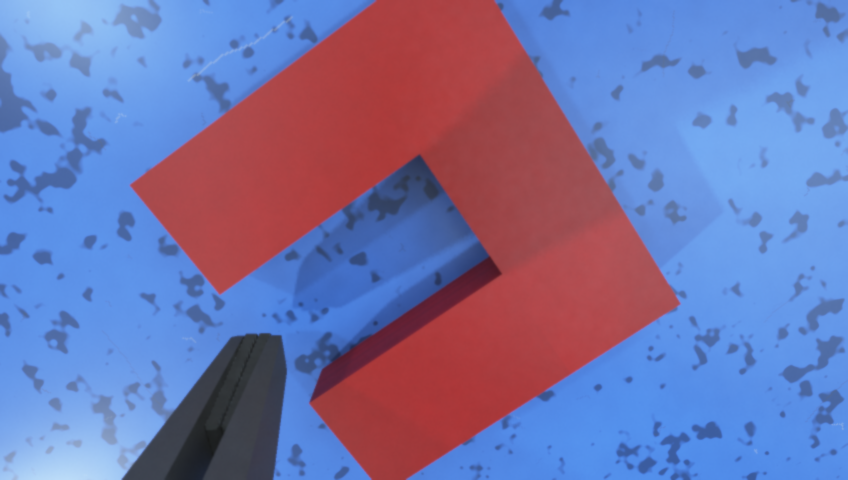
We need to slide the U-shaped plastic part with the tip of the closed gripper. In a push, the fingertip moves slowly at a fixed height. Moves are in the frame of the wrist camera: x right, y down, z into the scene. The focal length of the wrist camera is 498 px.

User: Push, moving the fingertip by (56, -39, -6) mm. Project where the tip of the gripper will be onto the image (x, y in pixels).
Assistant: (549, 148)

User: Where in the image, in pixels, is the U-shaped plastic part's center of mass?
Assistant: (430, 228)

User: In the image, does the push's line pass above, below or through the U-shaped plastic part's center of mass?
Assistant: Through it

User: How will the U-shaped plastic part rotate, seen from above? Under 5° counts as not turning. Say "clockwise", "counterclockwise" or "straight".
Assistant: straight
